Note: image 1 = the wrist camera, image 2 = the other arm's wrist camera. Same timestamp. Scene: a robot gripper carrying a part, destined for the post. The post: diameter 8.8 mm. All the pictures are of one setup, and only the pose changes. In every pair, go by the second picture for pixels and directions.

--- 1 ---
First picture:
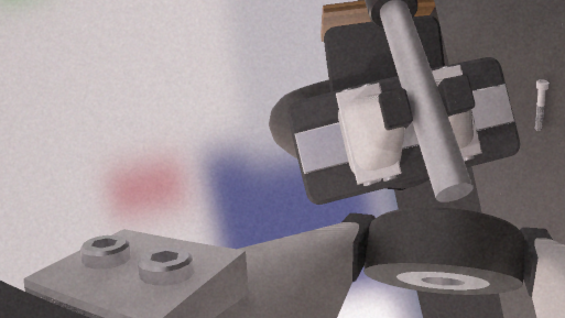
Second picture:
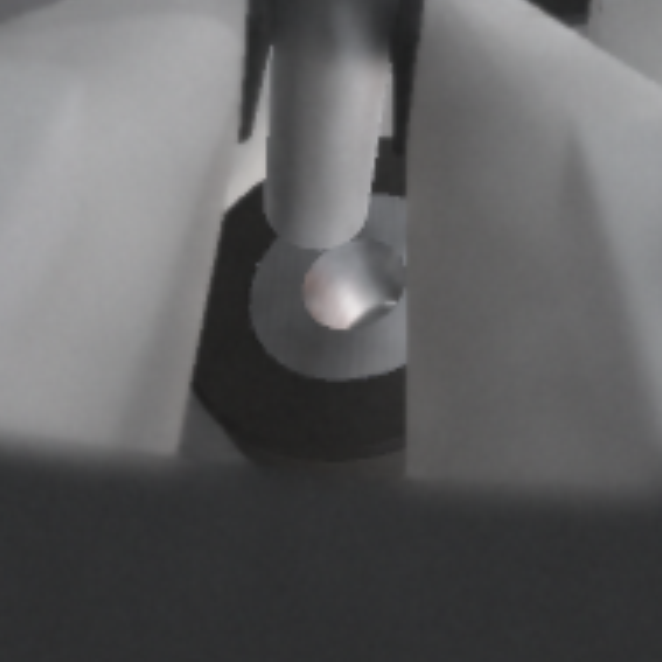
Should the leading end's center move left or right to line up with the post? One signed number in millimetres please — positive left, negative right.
4.1
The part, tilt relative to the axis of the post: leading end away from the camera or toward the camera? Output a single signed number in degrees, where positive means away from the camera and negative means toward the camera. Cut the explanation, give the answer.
2
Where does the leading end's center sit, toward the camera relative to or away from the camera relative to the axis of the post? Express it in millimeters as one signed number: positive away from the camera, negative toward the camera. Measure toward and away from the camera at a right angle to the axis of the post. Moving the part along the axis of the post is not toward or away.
-2.8
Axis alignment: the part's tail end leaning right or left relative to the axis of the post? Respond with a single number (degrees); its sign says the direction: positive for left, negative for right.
-21

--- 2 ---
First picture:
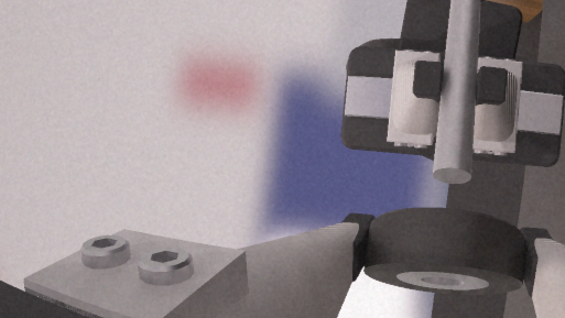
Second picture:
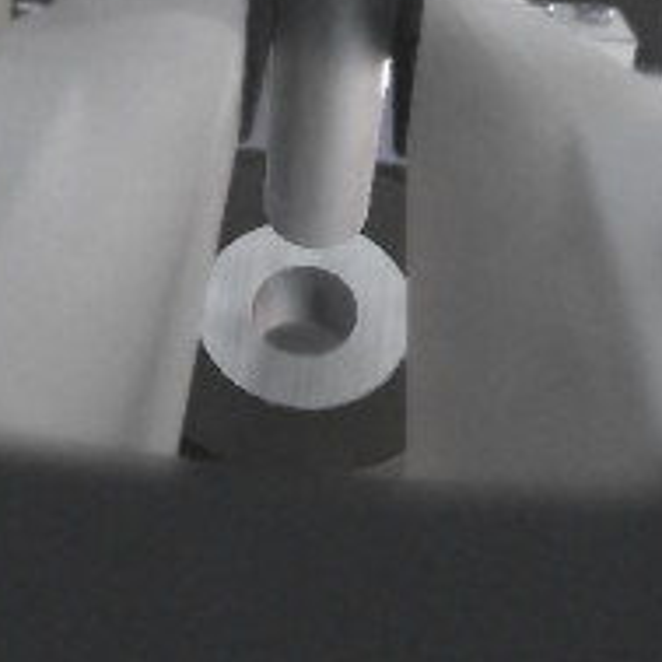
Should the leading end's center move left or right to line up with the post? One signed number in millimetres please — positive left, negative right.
0.0
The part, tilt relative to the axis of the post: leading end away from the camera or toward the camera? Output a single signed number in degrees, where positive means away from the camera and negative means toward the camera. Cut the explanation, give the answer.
0
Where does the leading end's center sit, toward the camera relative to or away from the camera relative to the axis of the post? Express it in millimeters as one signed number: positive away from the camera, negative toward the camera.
-3.6
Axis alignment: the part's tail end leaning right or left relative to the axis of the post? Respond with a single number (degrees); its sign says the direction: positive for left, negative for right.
0

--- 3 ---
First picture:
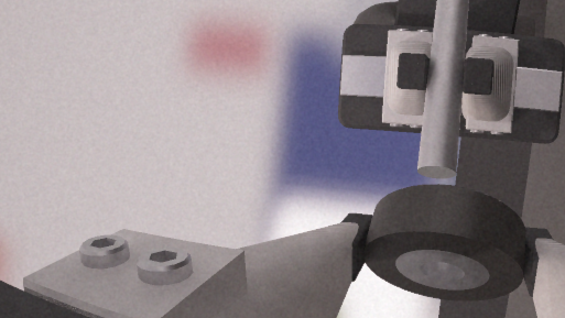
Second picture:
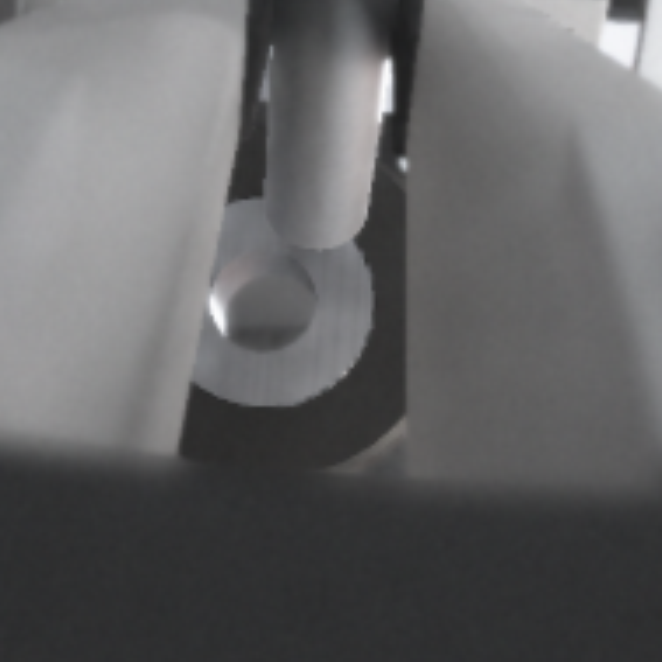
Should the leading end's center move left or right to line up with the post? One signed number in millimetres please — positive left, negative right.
-4.0
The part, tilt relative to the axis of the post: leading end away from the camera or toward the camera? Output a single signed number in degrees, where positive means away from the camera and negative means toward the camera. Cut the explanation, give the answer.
-18
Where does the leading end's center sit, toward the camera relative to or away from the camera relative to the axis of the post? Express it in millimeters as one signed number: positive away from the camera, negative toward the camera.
-3.4
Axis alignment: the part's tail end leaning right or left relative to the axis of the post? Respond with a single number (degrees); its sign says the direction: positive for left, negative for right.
-4

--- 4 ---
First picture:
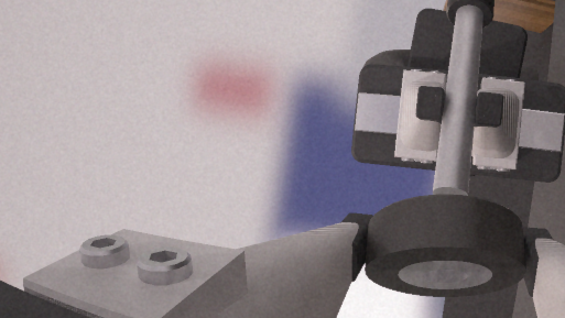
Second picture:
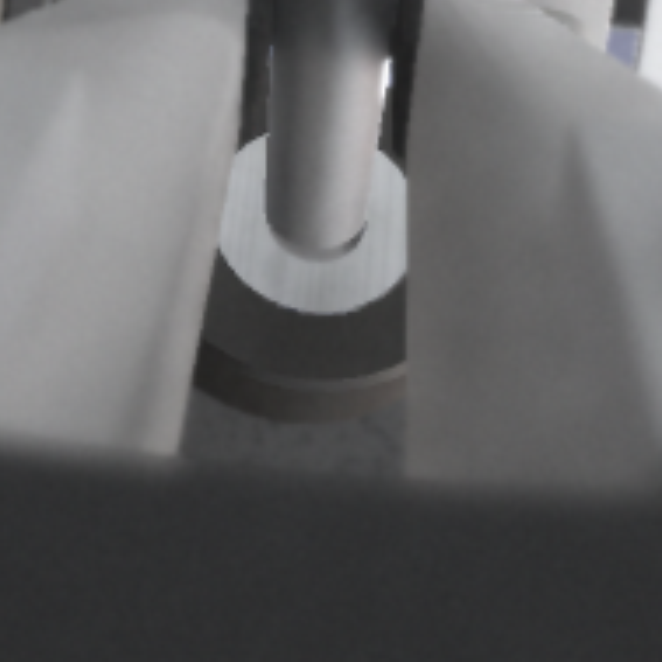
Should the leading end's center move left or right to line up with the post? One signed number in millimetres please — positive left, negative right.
0.1
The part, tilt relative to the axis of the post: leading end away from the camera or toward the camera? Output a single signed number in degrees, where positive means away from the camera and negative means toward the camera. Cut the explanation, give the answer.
-6
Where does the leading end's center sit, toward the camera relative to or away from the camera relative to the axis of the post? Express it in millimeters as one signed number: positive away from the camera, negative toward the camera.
5.9
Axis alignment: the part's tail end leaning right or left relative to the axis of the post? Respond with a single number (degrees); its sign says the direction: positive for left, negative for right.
6

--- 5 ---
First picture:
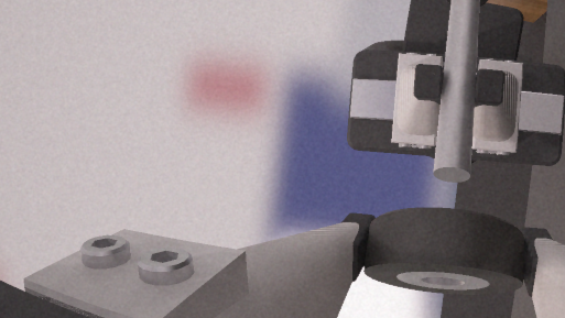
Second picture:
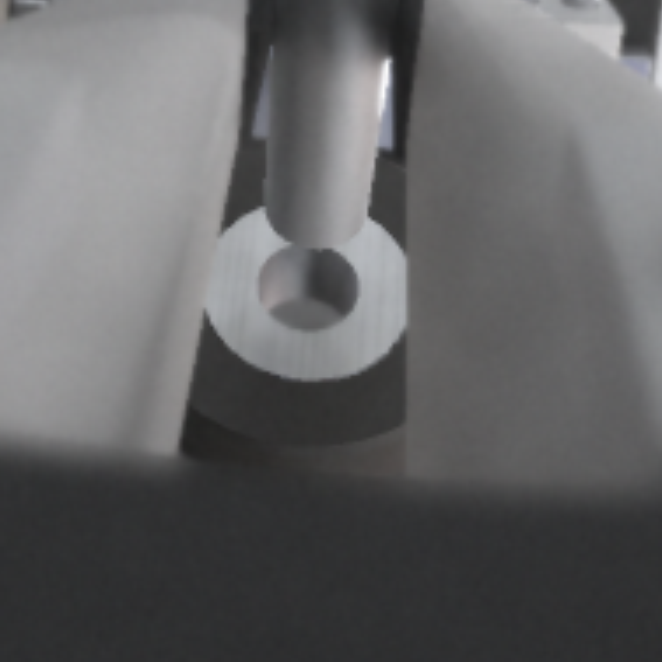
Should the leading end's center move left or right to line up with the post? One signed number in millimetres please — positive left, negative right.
0.0
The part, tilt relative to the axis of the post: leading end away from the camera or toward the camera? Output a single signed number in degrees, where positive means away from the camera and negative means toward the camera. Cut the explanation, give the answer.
0
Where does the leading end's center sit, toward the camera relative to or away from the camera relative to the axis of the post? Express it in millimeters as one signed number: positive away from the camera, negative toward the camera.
0.0
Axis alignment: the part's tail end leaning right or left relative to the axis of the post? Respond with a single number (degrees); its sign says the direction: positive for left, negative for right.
0
